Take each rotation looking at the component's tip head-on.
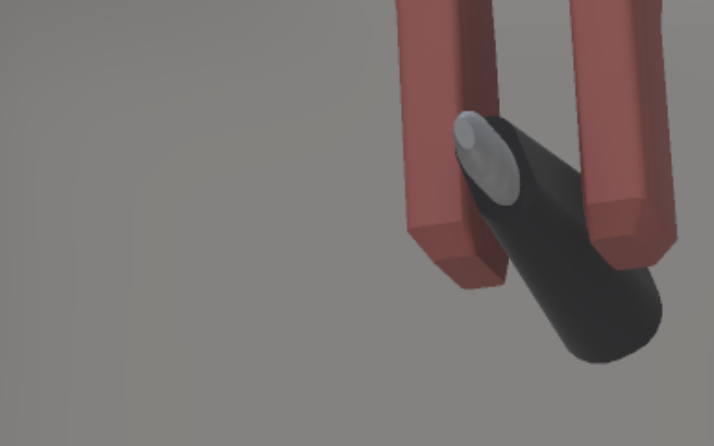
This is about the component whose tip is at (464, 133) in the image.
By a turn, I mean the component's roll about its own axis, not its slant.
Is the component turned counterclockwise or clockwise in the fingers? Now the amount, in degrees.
18.2 deg counterclockwise

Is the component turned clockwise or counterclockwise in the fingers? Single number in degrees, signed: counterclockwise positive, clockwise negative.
18.2
